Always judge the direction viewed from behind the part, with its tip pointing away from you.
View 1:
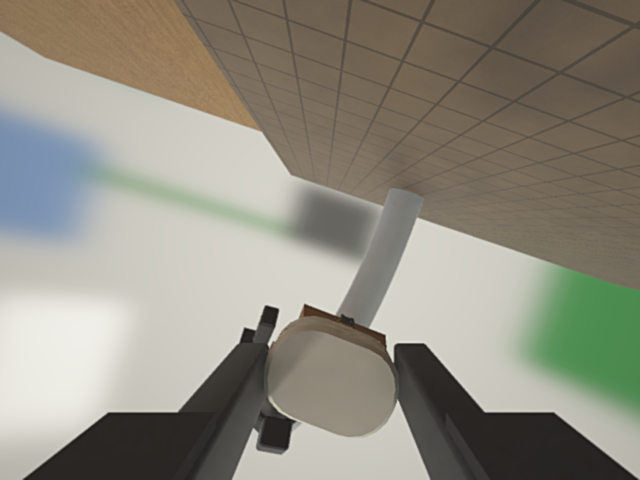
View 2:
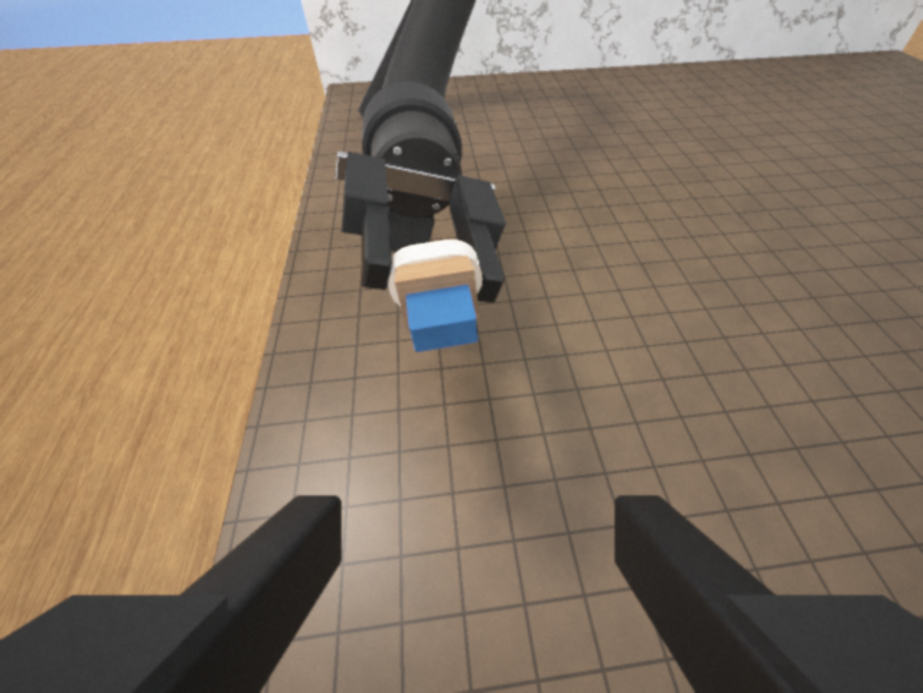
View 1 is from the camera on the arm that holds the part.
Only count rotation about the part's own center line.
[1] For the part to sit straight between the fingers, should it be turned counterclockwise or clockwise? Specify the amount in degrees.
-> Counterclockwise, 21 degrees
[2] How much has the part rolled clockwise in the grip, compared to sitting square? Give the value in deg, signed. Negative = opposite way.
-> +21
